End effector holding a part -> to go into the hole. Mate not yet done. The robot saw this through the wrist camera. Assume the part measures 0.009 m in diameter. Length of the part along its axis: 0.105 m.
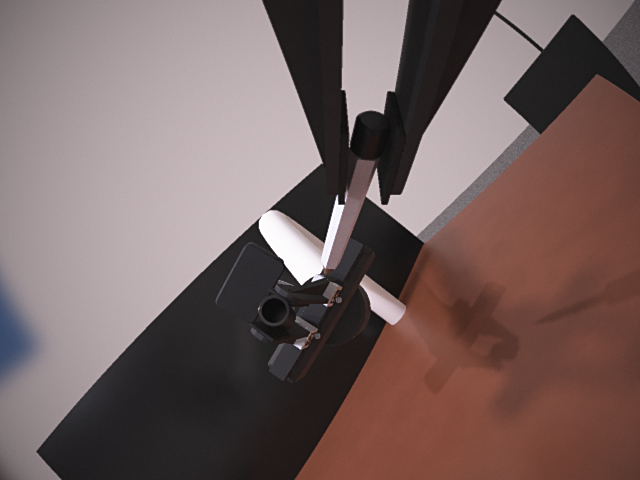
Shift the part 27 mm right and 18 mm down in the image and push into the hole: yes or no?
No. That move goes the wrong way. Swing the part's back end 7° left and 6° down in the image, pivoting on its leading end. Move the part 27 mm left and 18 mm down in the image. Then slide it straight in.
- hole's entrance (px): [273, 310]
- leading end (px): [325, 275]
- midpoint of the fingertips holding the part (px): [361, 181]
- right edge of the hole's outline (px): [286, 310]
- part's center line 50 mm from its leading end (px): [340, 229]
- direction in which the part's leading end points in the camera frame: [-0.10, 0.45, 0.89]
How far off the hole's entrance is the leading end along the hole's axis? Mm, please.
Hard to tell when looking along the axis: probably 0 to 12 mm. A look from the side would settle it.
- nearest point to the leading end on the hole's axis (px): [273, 310]
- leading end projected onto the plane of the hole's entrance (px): [325, 275]
